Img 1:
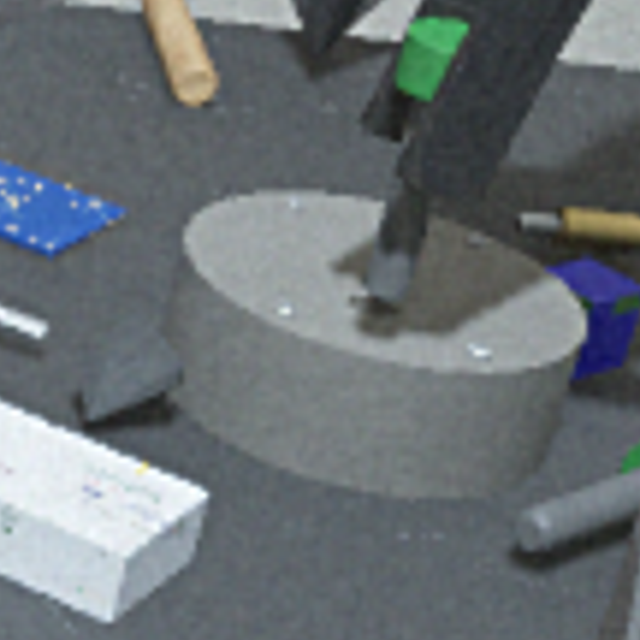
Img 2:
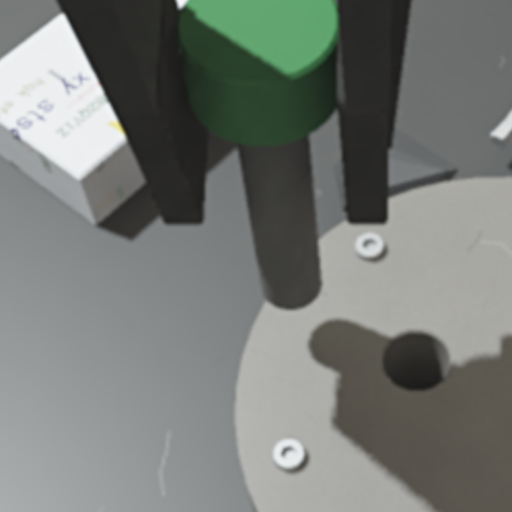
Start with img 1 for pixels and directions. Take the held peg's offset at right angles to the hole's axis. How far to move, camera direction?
21.2 mm away from the camera.
